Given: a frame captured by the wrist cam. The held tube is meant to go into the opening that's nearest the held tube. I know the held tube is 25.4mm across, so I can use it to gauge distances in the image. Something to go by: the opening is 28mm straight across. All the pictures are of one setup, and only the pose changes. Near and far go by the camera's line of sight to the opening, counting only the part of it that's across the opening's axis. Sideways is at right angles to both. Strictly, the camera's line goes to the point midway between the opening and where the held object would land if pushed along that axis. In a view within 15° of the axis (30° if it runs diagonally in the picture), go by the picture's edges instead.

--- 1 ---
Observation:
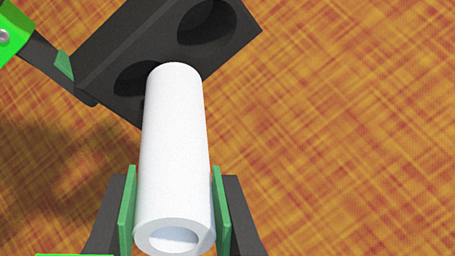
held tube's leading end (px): (174, 85)
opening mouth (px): (143, 86)
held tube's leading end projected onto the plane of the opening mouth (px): (170, 80)

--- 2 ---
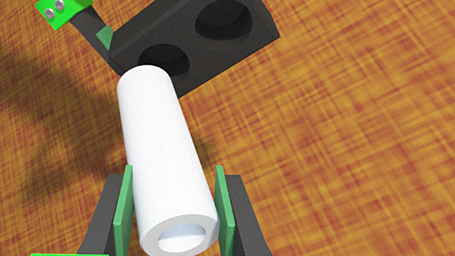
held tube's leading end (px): (144, 89)
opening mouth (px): (163, 66)
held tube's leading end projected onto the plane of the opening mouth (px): (148, 53)

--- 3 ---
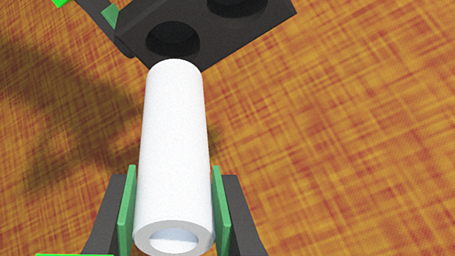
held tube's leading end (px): (174, 82)
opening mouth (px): (172, 45)
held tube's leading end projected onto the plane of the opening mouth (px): (174, 48)

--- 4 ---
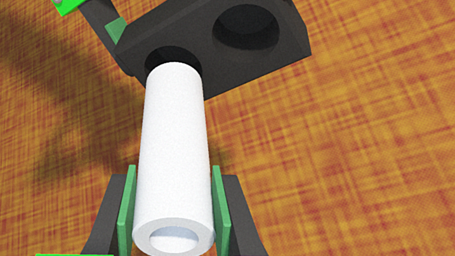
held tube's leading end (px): (174, 85)
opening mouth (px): (173, 71)
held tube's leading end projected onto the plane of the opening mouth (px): (177, 73)

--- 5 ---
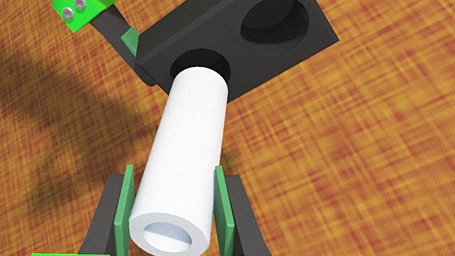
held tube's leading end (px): (199, 91)
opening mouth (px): (199, 74)
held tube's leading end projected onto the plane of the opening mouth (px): (198, 83)

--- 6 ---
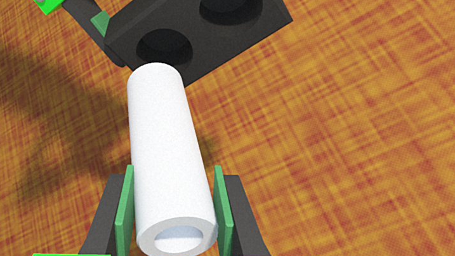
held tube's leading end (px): (154, 86)
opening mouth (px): (164, 54)
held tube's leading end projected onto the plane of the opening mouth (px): (156, 62)

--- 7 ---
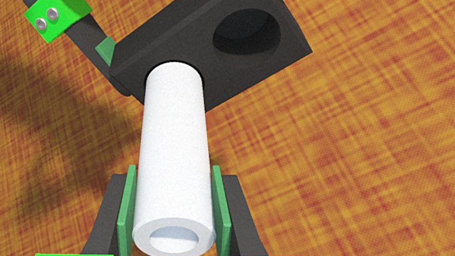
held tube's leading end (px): (174, 85)
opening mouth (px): (174, 85)
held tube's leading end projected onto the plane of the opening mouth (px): (174, 85)

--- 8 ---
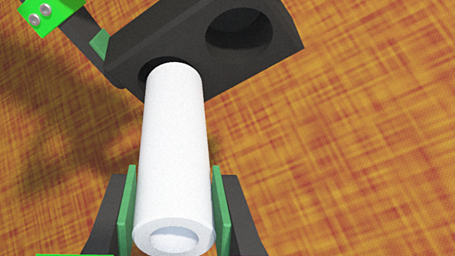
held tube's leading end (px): (174, 85)
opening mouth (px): (167, 80)
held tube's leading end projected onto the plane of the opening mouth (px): (173, 80)
